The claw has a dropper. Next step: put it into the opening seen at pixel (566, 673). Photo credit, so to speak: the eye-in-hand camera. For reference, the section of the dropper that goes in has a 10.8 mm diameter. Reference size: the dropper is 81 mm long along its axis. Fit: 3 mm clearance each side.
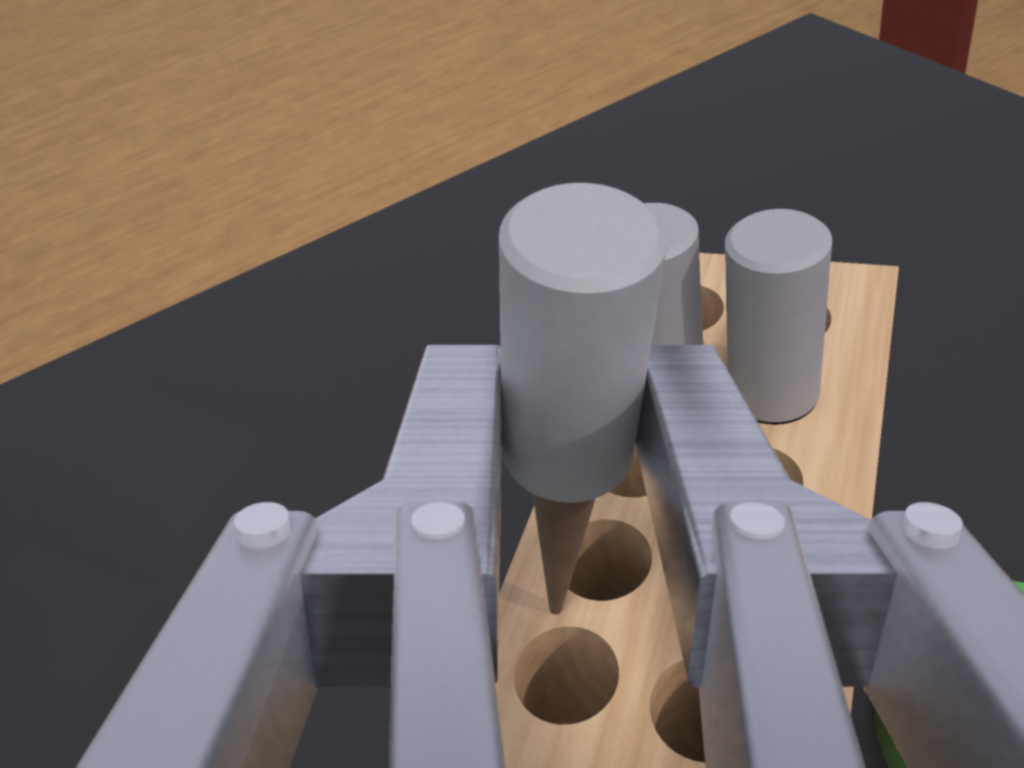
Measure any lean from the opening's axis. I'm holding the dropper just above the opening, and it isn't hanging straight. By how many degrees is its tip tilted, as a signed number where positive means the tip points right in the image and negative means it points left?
-9°
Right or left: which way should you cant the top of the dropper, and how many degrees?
Left, 9 degrees
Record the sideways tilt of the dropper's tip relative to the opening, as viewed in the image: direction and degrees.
Left, 9°
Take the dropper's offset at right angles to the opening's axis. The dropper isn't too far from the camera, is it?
Yes, it is.
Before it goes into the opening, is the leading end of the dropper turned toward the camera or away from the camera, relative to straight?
away
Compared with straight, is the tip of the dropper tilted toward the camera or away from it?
The tip is tilted 6° away from the camera.
